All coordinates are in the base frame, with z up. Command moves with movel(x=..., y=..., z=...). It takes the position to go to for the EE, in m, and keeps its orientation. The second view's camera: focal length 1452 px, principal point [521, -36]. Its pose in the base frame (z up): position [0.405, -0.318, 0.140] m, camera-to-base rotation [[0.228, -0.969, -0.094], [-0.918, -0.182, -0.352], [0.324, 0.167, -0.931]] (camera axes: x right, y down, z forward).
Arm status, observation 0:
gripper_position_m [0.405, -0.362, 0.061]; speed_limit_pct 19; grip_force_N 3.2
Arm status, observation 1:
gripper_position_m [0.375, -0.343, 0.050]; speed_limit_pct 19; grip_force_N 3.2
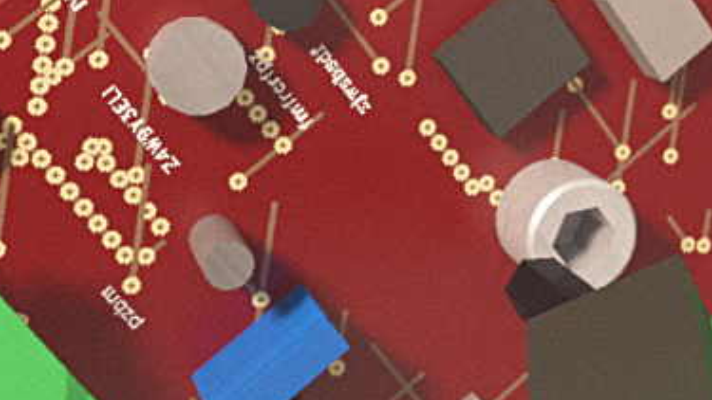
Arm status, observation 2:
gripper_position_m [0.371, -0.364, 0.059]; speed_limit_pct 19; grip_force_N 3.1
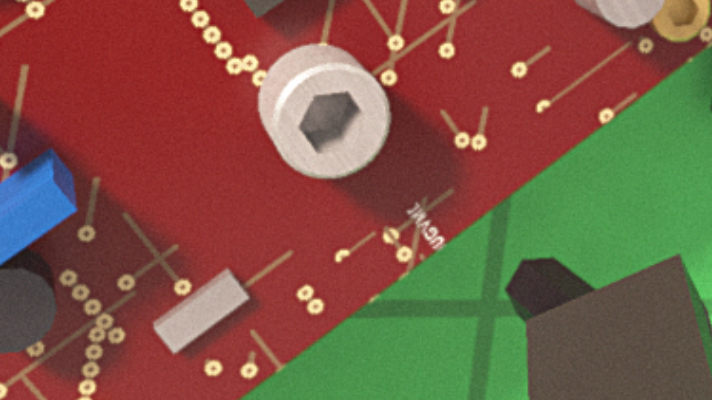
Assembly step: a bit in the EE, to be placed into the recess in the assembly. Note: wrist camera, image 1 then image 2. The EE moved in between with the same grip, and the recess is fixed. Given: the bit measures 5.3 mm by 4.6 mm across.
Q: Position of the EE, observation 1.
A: [0.375, -0.343, 0.050]
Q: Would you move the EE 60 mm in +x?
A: movel(x=0.431, y=-0.364, z=0.059)
